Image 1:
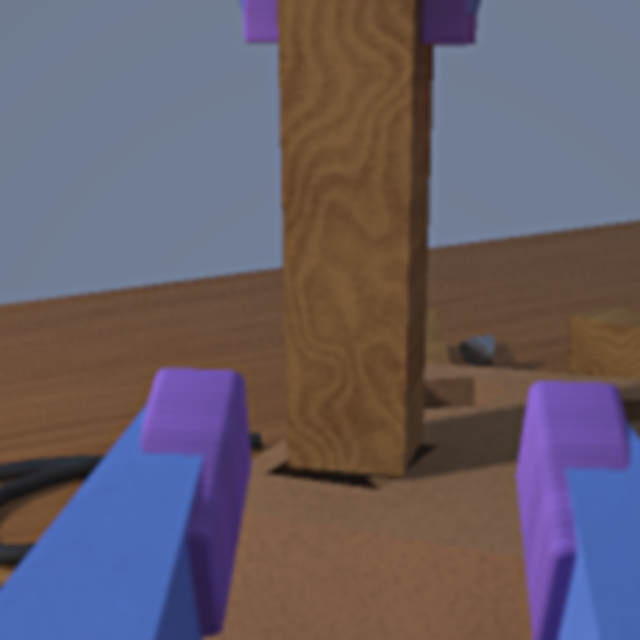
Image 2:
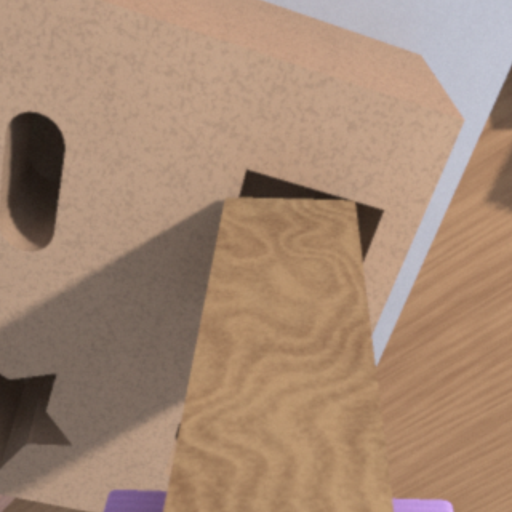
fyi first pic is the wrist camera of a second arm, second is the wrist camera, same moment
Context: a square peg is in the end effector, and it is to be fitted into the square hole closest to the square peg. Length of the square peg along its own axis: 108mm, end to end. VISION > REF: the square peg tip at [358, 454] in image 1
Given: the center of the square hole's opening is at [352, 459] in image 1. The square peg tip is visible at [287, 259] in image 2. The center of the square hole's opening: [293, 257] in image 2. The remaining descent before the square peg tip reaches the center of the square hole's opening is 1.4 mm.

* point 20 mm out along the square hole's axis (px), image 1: [346, 372]
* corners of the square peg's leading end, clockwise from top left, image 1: [321, 432], [416, 440], [398, 479], [294, 469]
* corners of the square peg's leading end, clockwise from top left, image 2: [232, 201], [347, 204], [339, 313], [233, 309]
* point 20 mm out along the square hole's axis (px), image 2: [300, 304]
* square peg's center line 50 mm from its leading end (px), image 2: [283, 387]
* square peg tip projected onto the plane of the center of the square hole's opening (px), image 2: [287, 256]
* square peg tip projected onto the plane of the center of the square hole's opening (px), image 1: [358, 460]
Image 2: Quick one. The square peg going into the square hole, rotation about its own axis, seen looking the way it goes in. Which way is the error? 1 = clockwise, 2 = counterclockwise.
2
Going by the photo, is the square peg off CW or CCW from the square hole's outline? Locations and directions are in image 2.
It's off 16° CCW.
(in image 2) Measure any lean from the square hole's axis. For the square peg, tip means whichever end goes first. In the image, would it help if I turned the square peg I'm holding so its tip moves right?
No
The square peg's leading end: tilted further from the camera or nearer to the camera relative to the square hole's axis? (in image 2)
further
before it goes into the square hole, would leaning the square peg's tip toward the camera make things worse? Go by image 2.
no
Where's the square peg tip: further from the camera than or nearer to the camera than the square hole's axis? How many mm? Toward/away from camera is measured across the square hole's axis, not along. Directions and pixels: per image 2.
0 mm
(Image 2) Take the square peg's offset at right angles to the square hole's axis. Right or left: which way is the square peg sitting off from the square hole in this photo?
left
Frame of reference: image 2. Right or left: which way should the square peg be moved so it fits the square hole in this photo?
right
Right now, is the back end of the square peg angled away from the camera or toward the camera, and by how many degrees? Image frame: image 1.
Toward the camera, 3 degrees
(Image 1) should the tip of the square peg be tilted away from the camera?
no
